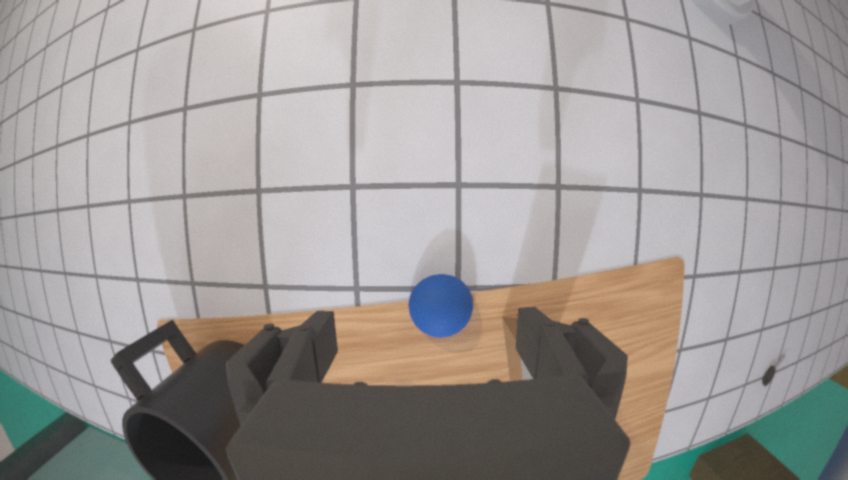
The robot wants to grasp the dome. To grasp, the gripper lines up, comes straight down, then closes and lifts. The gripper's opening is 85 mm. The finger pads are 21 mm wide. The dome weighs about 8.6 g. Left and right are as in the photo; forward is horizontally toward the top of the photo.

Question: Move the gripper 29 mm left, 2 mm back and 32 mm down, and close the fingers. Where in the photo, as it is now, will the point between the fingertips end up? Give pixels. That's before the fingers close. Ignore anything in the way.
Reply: (373, 310)

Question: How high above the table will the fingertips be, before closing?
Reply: 12 mm

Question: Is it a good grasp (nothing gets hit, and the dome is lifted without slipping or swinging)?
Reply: No

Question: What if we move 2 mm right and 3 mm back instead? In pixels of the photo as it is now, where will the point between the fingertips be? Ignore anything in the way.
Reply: (430, 339)

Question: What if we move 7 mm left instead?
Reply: (410, 332)
